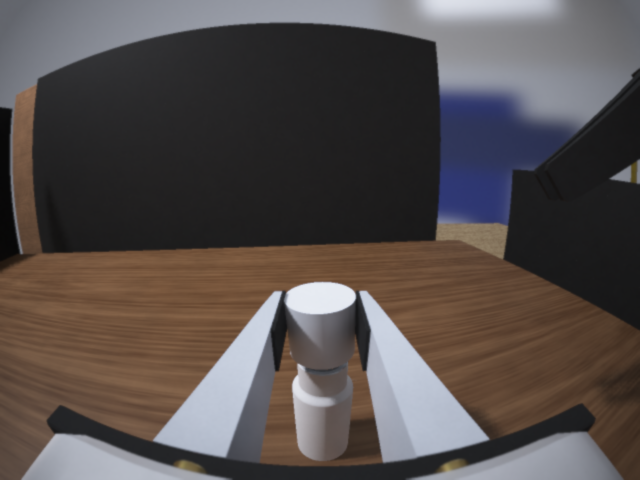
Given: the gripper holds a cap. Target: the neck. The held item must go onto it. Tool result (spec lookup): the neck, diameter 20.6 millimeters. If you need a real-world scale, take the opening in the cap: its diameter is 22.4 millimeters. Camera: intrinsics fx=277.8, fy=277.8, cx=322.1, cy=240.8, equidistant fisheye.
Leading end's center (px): (322, 349)
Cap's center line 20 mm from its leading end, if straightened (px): (322, 304)
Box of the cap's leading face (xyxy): [290, 331, 354, 370]
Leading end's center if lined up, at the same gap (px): (322, 347)
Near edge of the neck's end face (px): (322, 374)
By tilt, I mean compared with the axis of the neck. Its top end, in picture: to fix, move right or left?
right
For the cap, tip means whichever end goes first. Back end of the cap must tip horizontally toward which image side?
Right
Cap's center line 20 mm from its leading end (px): (320, 304)
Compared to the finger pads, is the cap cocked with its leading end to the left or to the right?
Right
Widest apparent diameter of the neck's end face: 49 px
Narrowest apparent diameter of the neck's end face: 30 px
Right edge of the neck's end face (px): (347, 358)
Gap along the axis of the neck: 5 mm
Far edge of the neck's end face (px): (322, 344)
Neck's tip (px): (322, 358)
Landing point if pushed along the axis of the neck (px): (322, 359)
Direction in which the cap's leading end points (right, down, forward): [0.04, 0.97, 0.25]
